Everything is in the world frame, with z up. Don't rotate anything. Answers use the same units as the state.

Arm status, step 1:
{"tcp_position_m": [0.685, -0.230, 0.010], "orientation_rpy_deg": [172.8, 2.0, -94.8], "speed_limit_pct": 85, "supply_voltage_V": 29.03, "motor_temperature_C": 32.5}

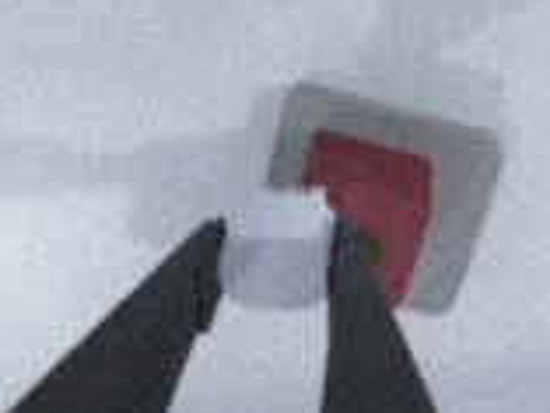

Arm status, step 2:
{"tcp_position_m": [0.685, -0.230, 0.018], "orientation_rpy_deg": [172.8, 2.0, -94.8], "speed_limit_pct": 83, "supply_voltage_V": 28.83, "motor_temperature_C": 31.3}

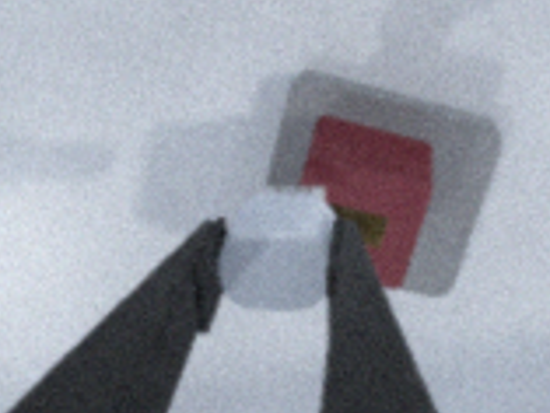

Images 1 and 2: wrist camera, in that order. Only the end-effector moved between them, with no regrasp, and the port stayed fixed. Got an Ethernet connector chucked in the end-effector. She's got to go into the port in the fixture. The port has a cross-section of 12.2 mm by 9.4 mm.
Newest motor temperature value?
31.3 C

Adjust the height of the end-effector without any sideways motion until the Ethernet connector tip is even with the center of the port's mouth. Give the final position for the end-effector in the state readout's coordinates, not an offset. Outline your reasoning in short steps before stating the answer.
Now at [0.685, -0.230, 0.018]
Move by [0.000, 0.000, -0.009]
x: 0.685 + 0.000 = 0.685
y: -0.230 + 0.000 = -0.230
z: 0.018 - 0.009 = 0.009
Final answer: [0.685, -0.230, 0.009]

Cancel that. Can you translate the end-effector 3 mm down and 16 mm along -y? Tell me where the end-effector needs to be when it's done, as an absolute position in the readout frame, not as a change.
[0.685, -0.246, 0.015]

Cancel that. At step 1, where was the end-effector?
[0.685, -0.230, 0.010]
